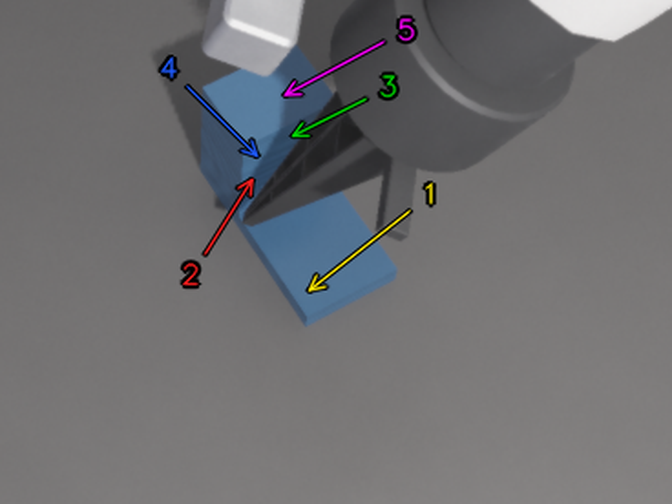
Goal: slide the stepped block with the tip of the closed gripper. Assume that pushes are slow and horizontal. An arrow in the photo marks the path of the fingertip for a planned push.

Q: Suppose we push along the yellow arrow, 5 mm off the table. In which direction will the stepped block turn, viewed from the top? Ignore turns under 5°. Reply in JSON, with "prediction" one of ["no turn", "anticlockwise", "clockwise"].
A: {"prediction": "clockwise"}
